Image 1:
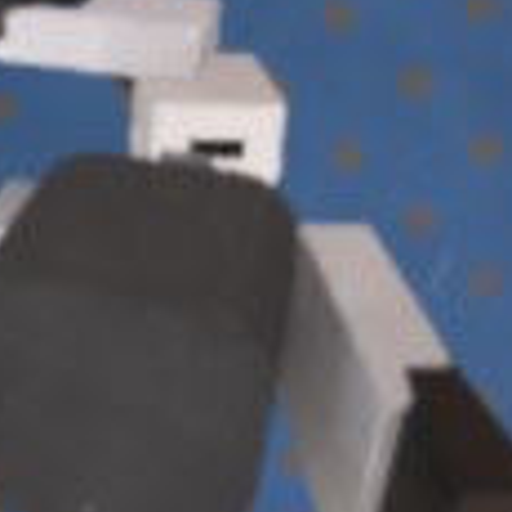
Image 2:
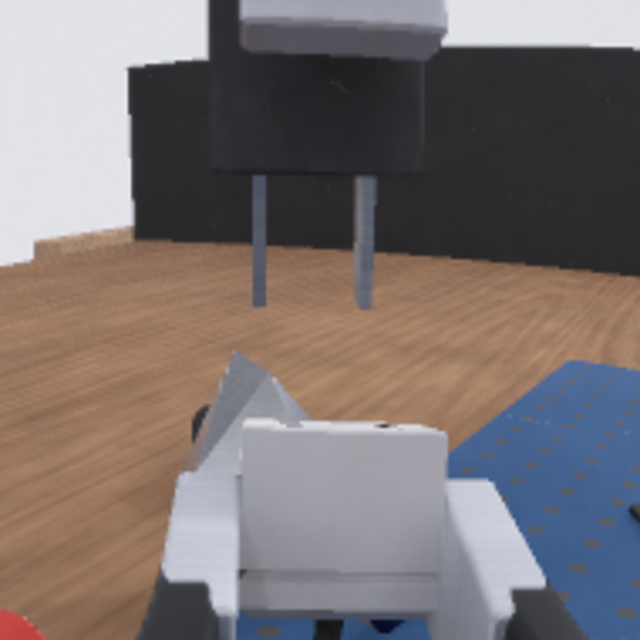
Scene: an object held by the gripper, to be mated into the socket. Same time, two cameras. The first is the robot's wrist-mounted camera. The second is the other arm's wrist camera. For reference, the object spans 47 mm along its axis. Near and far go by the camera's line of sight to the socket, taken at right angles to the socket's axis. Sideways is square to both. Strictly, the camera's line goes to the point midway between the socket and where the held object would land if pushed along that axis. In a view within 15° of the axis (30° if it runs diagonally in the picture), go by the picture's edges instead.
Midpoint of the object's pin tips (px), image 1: (183, 207)
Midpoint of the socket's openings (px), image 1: (212, 194)
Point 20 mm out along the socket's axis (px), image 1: (238, 263)
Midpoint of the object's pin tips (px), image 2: (310, 304)
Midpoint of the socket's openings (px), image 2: (339, 425)
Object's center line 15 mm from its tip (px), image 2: (312, 182)
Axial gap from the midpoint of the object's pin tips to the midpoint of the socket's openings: 15.0 mm
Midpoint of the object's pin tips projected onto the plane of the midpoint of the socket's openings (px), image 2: (307, 427)
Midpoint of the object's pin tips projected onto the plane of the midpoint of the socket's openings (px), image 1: (168, 160)
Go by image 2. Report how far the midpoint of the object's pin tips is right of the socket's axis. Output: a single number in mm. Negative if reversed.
-4.0
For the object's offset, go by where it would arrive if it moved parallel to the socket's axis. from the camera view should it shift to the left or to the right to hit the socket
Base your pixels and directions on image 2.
to the right
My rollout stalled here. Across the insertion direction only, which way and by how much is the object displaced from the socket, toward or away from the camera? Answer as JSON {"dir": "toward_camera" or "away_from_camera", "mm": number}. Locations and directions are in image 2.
{"dir": "toward_camera", "mm": 6.7}
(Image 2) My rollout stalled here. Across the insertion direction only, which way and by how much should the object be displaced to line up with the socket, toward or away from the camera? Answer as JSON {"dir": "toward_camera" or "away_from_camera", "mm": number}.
{"dir": "away_from_camera", "mm": 6.7}
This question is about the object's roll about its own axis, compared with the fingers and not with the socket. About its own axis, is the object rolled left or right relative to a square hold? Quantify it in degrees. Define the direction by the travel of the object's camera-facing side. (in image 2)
0 deg
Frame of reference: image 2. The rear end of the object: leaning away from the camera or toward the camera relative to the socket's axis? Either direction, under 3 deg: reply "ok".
Toward
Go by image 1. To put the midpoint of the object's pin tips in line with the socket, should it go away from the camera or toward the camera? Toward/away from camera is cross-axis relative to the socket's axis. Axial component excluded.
Away
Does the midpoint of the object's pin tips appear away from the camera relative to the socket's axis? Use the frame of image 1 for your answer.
No
